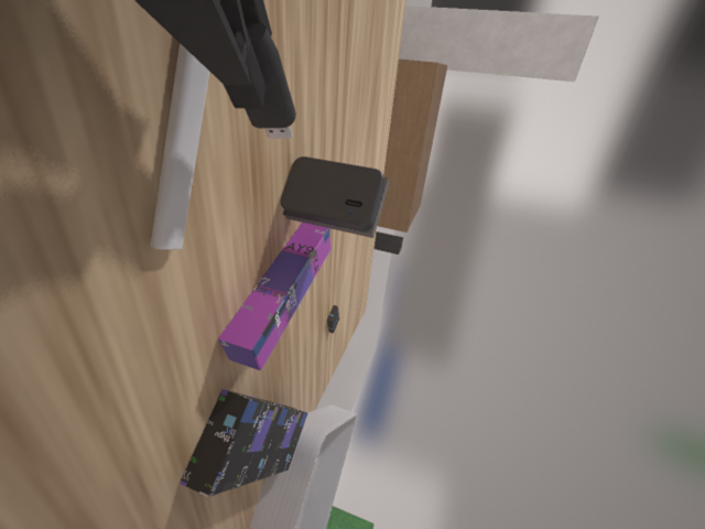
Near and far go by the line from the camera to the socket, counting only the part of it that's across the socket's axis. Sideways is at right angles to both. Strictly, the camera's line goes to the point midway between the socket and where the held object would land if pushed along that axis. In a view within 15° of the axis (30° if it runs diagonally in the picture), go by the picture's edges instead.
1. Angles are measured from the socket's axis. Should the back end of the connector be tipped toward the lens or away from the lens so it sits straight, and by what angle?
Toward the lens, 7°
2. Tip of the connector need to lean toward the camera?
No
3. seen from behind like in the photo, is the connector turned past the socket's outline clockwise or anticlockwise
anticlockwise
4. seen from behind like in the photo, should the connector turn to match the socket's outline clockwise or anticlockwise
clockwise
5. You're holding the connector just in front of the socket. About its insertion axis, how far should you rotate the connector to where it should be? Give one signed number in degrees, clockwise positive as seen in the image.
+15°
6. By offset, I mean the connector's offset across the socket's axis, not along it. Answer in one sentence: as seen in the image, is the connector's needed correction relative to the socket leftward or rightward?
Its needed correction is rightward.
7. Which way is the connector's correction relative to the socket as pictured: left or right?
Right
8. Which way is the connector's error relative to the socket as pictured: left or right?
Left
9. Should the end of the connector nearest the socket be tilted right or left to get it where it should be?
right
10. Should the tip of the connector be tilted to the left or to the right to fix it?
The tip should be tilted to the right.
